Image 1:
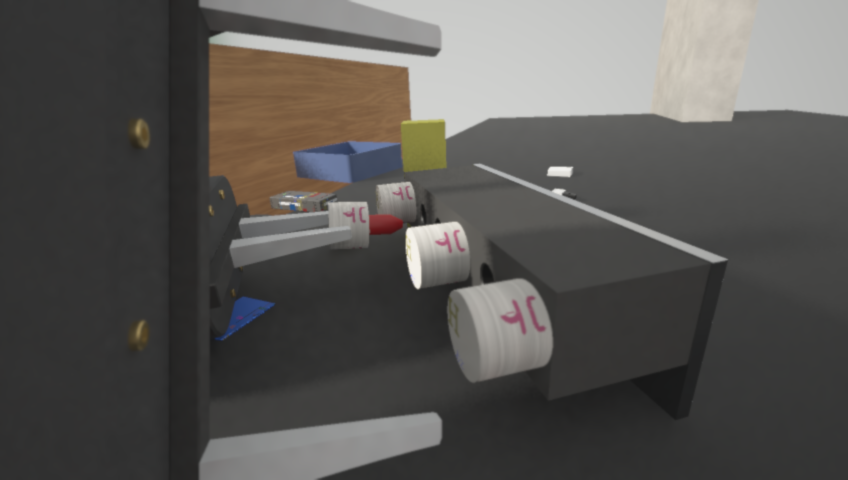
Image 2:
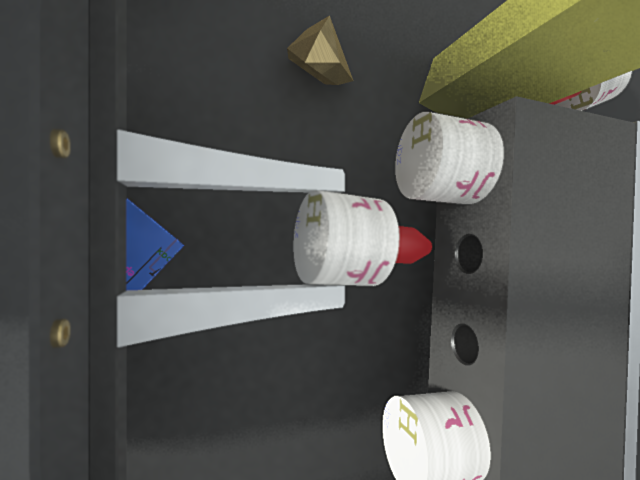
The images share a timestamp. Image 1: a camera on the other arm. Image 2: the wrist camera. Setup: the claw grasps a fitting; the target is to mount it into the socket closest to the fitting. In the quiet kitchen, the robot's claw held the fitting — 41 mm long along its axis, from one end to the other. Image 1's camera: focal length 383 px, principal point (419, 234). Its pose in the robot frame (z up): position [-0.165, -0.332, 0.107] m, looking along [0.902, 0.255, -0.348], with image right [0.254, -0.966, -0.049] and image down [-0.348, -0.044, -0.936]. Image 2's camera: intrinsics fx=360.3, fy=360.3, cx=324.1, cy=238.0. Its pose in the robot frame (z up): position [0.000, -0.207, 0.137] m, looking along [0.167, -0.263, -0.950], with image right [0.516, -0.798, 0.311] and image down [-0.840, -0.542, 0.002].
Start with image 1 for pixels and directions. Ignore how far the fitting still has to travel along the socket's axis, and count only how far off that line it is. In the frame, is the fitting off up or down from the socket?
down
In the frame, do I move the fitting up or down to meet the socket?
up
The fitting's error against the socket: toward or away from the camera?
Away
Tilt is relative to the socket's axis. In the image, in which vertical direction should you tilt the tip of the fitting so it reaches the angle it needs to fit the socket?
Up
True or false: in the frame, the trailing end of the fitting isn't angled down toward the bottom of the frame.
True
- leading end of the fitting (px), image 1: (402, 224)
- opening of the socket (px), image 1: (423, 214)
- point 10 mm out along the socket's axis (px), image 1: (406, 216)
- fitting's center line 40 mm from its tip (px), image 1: (331, 225)
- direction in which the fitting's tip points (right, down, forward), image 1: [0.97, -0.03, 0.24]
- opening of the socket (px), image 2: (468, 253)
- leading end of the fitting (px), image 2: (426, 247)
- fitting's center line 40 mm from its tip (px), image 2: (313, 237)
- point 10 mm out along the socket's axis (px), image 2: (442, 252)
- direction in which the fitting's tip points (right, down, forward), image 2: [0.91, 0.08, 0.40]
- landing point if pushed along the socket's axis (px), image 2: (459, 248)
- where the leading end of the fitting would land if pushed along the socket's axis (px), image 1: (423, 221)
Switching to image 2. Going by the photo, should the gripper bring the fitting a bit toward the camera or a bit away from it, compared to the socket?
A bit toward the camera, 4.6 mm.
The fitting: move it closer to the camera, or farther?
Closer
